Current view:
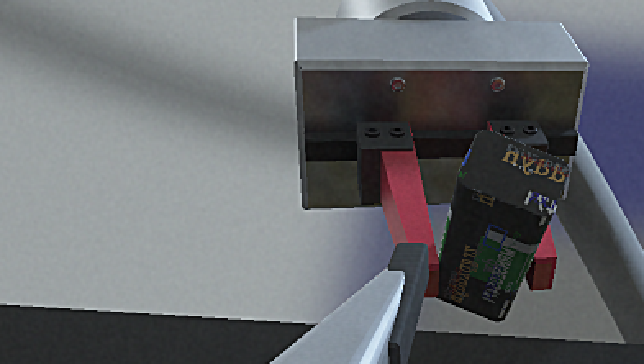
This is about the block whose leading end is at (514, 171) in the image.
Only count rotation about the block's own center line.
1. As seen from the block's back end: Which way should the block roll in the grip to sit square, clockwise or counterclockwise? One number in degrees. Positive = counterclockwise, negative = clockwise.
-28
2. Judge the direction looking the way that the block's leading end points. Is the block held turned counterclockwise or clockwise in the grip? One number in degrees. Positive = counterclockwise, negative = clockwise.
28
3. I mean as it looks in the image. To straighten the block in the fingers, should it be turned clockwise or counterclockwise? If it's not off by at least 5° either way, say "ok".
Counterclockwise
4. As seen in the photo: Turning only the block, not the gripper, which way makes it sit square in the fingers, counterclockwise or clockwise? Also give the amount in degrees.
28° counterclockwise
